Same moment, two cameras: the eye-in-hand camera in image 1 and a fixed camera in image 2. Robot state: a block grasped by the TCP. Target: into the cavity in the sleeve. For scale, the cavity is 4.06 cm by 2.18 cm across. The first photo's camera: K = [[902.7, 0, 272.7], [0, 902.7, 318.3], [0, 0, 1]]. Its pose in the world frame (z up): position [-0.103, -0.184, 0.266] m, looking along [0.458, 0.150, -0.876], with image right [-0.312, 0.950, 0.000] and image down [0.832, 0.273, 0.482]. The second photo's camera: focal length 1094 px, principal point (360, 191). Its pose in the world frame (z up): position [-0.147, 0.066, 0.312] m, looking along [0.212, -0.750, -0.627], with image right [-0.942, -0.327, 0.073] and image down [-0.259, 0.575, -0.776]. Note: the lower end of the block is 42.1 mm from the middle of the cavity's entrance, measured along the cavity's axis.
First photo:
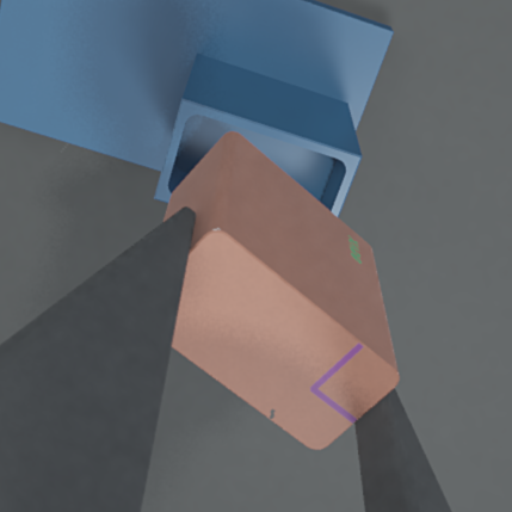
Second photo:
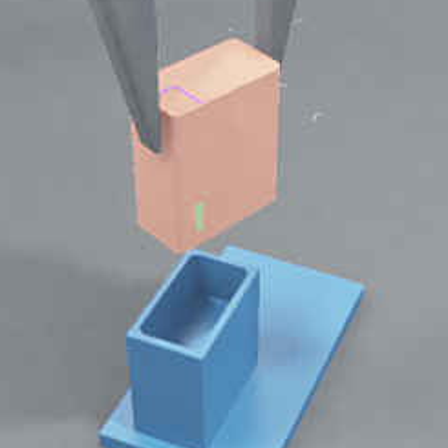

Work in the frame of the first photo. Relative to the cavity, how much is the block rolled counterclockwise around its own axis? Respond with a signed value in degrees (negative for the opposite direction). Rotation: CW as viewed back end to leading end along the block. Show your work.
Across its leading end, its midline runs from (197, 163) to (343, 284)
Matched to the cavity, that would run from (179, 197) to (363, 253)
So it's rolled about 24° clockwise
So: -24

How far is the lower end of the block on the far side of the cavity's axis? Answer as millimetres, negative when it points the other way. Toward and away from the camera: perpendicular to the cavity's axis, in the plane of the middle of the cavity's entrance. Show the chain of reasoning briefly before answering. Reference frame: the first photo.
The first photo: leading end at (272, 225), cavity at (256, 178)
The second photo: leading end at (208, 210), cavity at (195, 299)
Let g be the gap along the axis, d the offset away from the first photo's camera, and s the offset to the right in the first photo
s ≈ 3.8 mm
In the first photo it looks 9.3 mm out along the axis: 0.34 g + 0.94 d - 0.02 s = 9.3
In the second photo it looks 26.6 mm out along the axis: 0.71 g + 0.13 d - 0.69 s = 26.6
Solving: g = 42.1 mm, d = -5.3 mm
So: -5.3
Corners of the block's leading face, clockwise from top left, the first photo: (231, 125), (377, 251), (310, 315), (165, 200)
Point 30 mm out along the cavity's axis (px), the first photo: (254, 226)
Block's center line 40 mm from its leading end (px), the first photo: (270, 322)
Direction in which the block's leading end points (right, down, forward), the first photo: [0.01, -0.48, 0.88]
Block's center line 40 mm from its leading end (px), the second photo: (206, 99)
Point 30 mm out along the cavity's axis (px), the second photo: (193, 230)
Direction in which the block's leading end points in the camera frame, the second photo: [-0.07, 0.78, 0.62]
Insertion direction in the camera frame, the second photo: [-0.07, 0.78, 0.63]
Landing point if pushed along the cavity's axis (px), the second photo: (210, 309)
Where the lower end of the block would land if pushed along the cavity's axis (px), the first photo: (272, 157)

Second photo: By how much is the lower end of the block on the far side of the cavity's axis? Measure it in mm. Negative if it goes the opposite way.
-4.7

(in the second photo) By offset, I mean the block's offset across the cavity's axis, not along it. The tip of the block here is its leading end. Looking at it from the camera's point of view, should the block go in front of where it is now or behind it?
behind

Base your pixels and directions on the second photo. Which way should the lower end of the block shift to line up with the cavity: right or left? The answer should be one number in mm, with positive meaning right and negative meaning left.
-4.6

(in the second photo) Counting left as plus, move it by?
4.6 mm
